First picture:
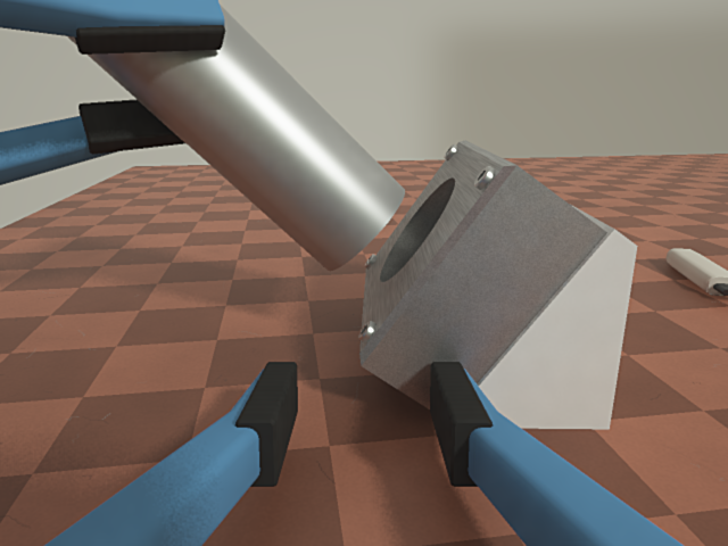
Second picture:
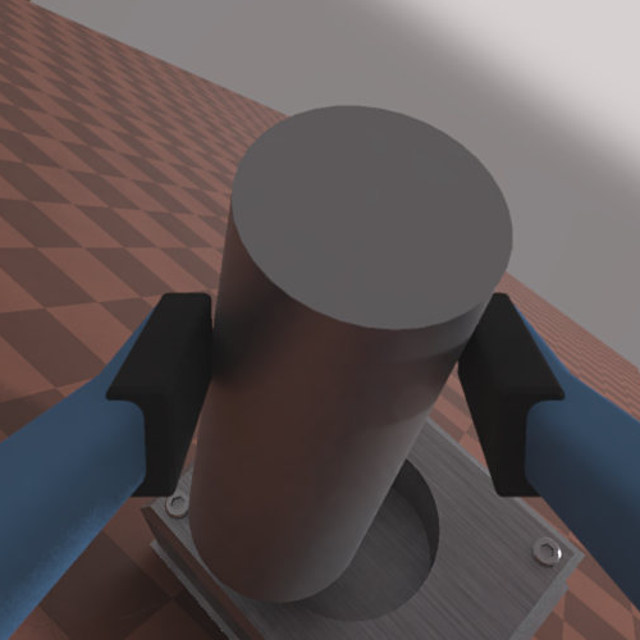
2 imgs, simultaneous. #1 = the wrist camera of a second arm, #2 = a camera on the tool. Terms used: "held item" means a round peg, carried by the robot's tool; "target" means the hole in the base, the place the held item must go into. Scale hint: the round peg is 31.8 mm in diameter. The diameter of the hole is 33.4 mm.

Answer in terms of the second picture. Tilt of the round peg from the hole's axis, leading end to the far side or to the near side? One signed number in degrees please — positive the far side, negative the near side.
-3

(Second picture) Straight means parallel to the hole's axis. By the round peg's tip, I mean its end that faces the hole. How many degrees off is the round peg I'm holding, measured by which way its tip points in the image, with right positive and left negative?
-10°

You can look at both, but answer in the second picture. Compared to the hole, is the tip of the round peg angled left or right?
Left.
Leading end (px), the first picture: [364, 228]
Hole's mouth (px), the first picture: [416, 230]
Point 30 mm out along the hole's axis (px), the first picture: [322, 164]
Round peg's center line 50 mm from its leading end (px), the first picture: [228, 100]
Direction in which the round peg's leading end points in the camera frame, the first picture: [0.71, 0.65, 0.27]
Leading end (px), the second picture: [277, 507]
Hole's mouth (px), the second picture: [351, 523]
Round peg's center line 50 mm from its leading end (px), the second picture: [322, 367]
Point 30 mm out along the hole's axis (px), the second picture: [353, 467]
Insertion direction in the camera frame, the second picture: [0.00, 0.64, 0.77]
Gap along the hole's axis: 10.3 mm
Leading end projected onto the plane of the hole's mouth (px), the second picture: [280, 525]
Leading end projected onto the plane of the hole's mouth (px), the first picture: [394, 249]

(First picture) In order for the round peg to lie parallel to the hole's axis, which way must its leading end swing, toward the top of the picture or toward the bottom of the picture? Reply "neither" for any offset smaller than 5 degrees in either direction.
Up

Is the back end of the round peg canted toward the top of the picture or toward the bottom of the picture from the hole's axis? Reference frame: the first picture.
Up
